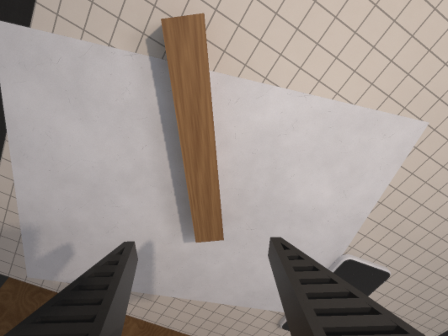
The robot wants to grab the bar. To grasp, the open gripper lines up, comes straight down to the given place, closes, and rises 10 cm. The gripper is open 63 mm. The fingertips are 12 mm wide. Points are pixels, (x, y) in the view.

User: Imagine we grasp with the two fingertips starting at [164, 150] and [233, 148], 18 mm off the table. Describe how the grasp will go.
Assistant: It's held firmly, and lifts cleanly.
